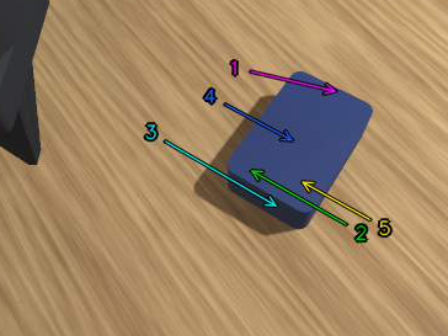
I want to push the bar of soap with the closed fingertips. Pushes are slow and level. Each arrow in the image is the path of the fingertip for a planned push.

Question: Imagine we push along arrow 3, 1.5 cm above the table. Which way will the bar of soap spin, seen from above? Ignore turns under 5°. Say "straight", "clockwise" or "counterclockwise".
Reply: counterclockwise
